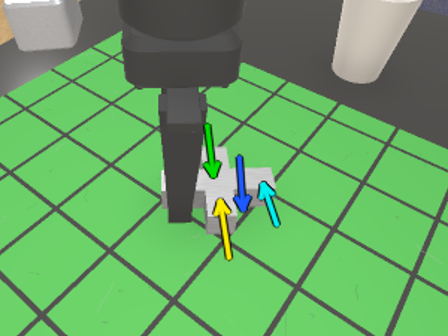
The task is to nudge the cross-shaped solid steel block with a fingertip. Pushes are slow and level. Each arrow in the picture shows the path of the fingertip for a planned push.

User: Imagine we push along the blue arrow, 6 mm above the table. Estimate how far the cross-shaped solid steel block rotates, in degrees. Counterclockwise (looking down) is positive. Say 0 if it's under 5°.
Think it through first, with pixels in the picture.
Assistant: The push goes from [239, 157] to [243, 209].
In the picture, it goes mostly down.
The center of mass is at [216, 188].
The push's line passes right of the center of mass.
Pushing down, right of the center of mass, turns it clockwise.
Answer: -34
